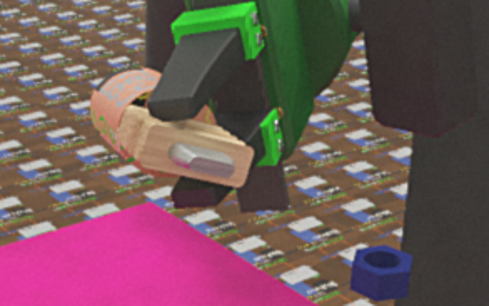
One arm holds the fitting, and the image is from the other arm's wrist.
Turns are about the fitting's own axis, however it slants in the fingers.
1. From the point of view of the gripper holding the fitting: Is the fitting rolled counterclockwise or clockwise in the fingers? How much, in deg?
counterclockwise, 32°
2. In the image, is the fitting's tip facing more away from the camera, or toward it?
toward
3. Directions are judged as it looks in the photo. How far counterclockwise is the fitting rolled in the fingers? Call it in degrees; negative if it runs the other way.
-32
